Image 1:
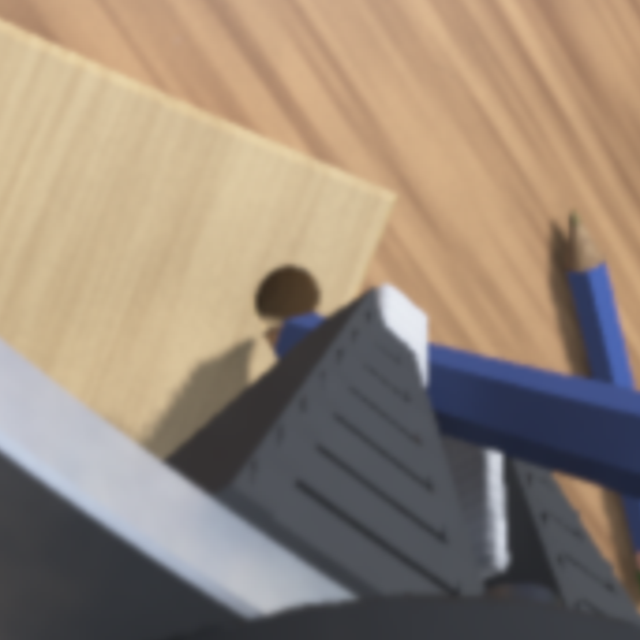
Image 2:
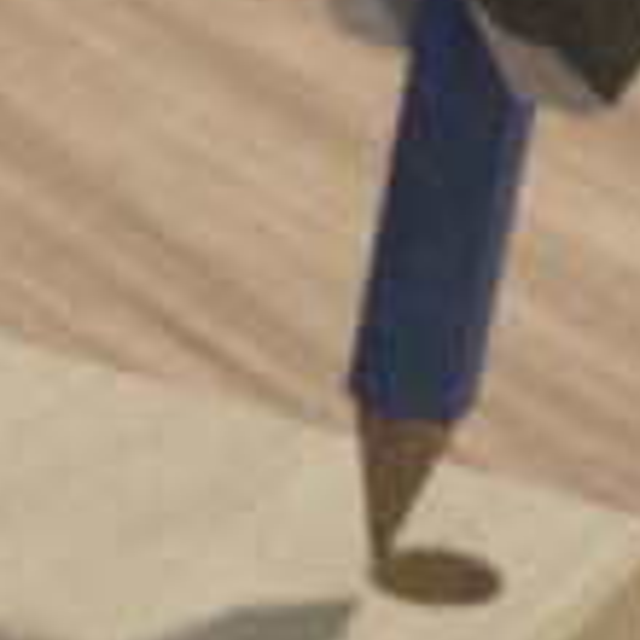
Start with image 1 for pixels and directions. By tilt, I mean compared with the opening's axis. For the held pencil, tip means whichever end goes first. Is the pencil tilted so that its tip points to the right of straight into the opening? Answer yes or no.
no
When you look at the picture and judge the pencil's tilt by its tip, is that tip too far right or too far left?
The tip is too far left.
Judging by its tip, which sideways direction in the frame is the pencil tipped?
Left
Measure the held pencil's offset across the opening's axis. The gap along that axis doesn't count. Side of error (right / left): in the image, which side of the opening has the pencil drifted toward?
Left
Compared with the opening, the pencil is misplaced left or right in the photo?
Left
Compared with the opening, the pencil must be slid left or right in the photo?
Right
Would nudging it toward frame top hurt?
No
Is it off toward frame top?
No
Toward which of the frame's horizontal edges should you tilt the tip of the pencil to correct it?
Toward the top edge
